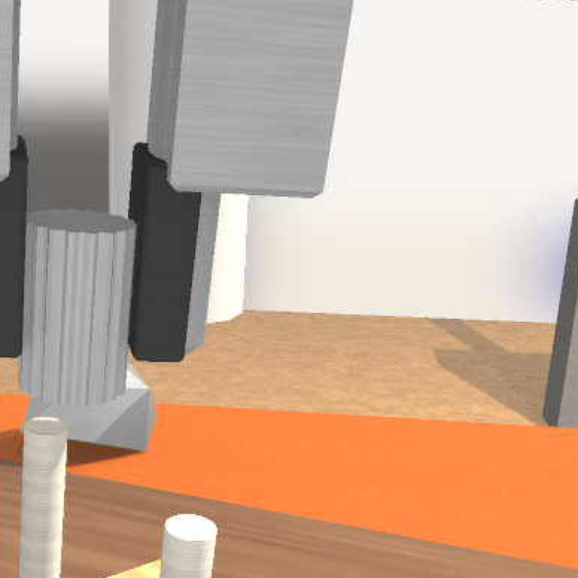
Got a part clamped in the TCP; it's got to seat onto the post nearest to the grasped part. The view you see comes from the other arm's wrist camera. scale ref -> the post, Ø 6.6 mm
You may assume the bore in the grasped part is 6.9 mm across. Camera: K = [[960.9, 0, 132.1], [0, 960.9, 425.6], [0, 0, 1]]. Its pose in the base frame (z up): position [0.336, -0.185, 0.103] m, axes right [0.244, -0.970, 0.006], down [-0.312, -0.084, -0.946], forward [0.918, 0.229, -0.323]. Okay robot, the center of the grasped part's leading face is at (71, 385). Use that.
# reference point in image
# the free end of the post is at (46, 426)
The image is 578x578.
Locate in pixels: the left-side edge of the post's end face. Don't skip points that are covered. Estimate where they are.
(24, 425)
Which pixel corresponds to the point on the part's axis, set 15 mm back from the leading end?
(77, 283)
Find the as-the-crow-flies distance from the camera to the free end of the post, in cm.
14.5 cm
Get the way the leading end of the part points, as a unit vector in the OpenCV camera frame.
[-0.07, 0.92, 0.39]
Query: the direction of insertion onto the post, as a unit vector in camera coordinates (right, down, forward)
[-0.08, 0.91, 0.41]
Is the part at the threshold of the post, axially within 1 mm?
no
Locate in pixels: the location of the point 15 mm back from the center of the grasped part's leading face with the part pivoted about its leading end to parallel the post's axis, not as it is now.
(77, 283)
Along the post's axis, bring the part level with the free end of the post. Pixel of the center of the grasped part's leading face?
(68, 441)
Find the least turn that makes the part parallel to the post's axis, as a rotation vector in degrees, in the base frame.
[0, -1, 0]
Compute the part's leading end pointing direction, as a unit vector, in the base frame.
[0.06, 0.09, -0.99]
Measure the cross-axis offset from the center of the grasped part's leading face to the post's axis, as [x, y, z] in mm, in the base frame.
[3.6, 4.7, 0.7]
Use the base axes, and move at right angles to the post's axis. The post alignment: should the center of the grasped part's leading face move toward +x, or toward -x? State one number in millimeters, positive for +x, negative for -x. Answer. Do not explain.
+3.6
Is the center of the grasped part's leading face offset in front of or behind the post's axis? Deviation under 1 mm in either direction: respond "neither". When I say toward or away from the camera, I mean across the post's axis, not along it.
in front
